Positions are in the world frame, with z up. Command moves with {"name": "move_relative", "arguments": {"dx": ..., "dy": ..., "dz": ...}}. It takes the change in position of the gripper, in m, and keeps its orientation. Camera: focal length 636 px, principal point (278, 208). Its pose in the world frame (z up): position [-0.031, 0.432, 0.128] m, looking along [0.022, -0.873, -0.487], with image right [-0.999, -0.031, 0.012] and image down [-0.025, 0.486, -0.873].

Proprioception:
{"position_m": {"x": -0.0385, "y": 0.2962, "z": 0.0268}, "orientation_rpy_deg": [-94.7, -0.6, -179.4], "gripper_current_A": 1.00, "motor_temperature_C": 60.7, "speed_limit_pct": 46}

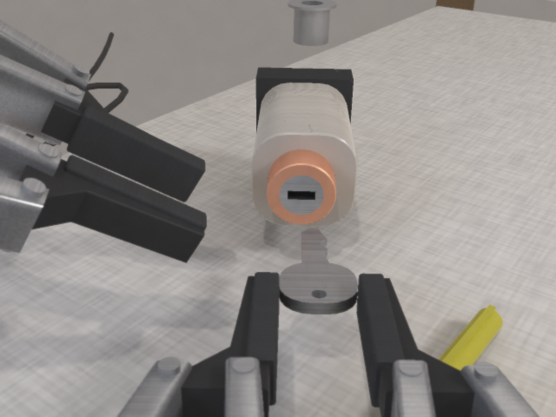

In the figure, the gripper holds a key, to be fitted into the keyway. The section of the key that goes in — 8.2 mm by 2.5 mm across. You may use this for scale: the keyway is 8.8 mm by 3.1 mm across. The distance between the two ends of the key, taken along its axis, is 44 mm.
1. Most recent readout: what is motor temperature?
60.7 C
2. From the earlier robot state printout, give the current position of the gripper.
{"x": -0.0385, "y": 0.2962, "z": 0.0268}
